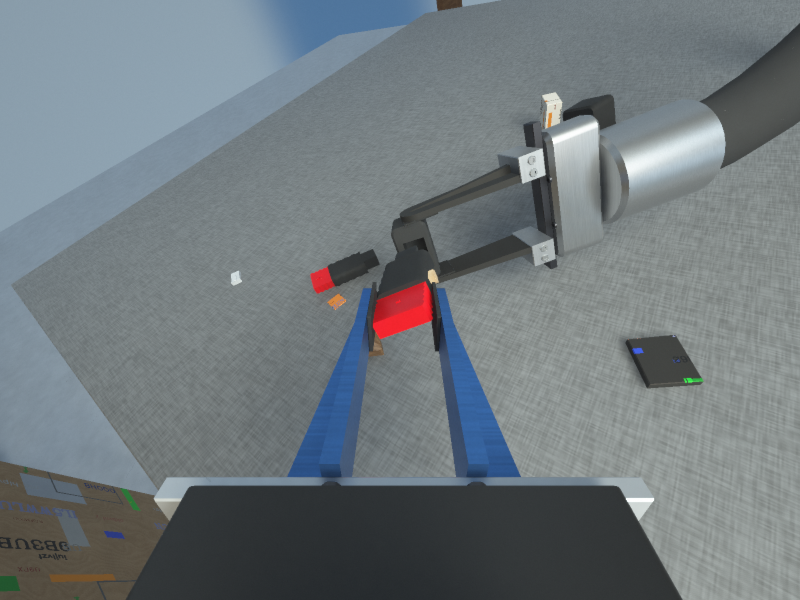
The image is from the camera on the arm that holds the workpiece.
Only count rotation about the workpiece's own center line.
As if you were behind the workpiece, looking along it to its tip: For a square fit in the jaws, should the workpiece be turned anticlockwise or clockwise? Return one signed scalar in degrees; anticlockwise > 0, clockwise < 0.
-25
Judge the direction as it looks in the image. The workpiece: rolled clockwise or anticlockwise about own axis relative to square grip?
Anticlockwise
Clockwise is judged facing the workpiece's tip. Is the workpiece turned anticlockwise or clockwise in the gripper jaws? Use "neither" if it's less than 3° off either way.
Clockwise
